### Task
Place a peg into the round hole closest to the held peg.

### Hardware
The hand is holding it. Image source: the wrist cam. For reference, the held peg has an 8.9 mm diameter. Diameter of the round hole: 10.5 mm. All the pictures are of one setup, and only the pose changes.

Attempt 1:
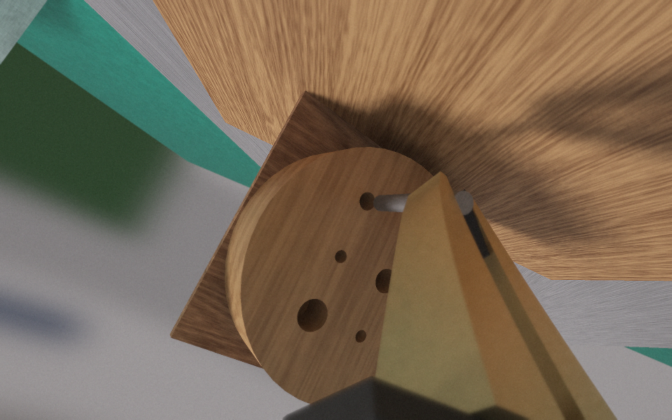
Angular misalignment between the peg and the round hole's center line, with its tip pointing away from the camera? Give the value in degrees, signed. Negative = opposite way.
10
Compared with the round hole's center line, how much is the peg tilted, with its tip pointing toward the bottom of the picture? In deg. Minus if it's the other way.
2
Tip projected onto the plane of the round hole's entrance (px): [372, 202]

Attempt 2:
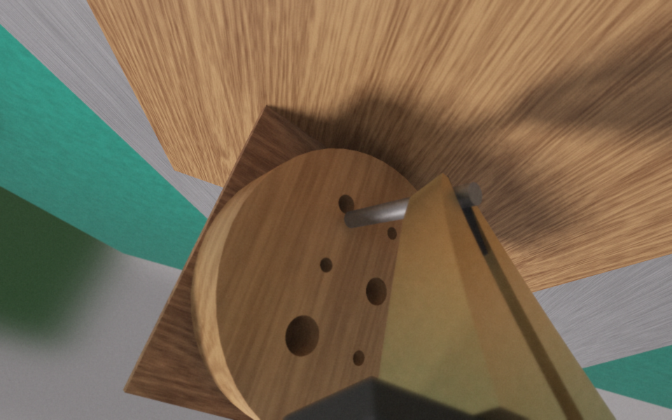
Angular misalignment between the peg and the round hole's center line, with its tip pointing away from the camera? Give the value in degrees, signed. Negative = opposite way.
-2
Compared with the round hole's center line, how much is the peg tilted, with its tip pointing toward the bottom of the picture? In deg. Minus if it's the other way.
-2
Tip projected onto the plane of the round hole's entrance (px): [349, 220]

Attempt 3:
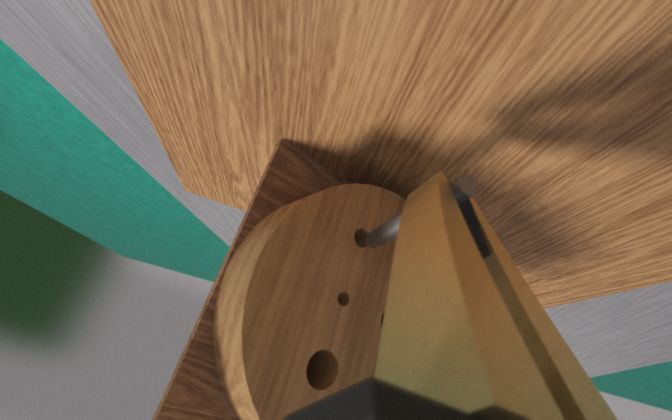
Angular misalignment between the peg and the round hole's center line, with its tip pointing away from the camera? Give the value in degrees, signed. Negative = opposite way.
9
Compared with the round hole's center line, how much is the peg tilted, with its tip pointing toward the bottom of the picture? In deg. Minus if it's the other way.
11
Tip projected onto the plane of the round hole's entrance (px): [364, 241]

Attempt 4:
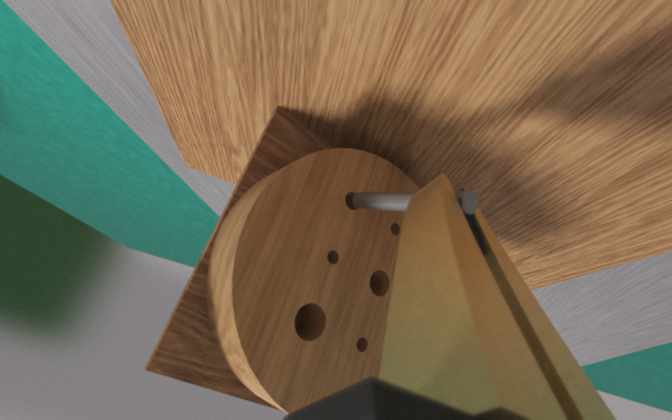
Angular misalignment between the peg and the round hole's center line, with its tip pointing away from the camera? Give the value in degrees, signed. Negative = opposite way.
7
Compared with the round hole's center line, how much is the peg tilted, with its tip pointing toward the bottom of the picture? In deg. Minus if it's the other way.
-10
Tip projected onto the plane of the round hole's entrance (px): [349, 203]

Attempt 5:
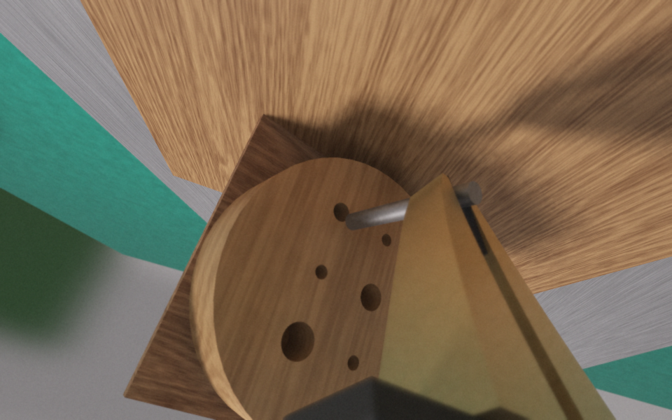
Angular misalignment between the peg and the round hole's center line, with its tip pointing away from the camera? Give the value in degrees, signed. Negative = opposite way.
-1
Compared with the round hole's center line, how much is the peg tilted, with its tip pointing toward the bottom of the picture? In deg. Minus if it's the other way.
0
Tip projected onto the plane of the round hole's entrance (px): [343, 223]

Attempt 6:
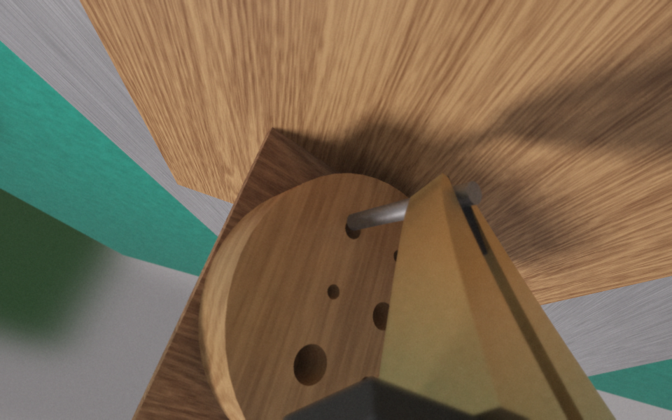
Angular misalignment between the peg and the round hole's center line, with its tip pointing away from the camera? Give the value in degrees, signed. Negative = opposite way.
0
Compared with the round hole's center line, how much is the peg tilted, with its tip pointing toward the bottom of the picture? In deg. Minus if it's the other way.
0
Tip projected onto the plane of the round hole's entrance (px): [351, 222]

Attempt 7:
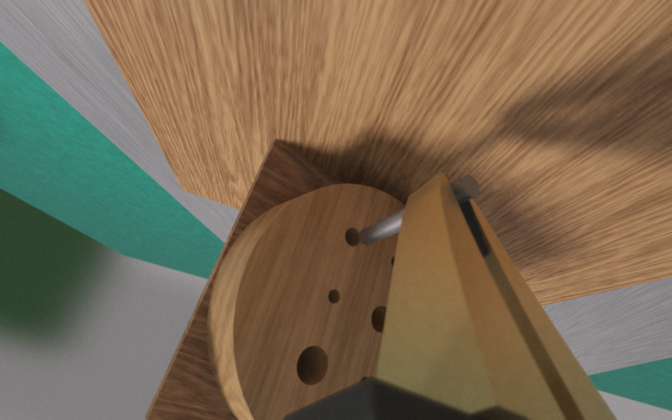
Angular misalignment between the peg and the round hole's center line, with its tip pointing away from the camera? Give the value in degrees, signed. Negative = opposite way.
5
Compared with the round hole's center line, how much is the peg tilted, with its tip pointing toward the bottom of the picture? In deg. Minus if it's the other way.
9
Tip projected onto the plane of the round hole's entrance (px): [351, 240]

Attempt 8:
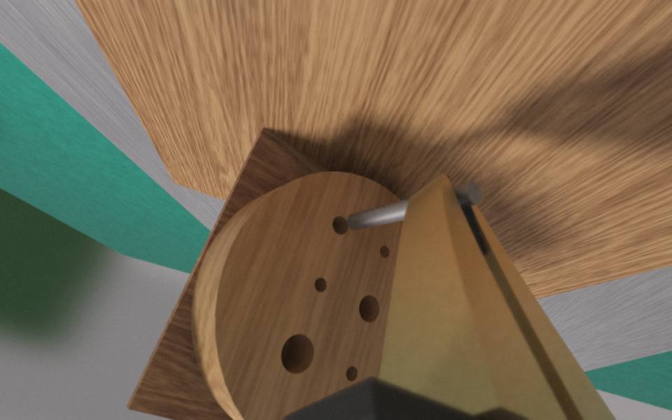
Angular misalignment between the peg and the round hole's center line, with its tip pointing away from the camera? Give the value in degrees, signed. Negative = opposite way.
0
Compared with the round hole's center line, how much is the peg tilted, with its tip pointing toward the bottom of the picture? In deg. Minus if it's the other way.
0
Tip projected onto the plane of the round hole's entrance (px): [340, 225]
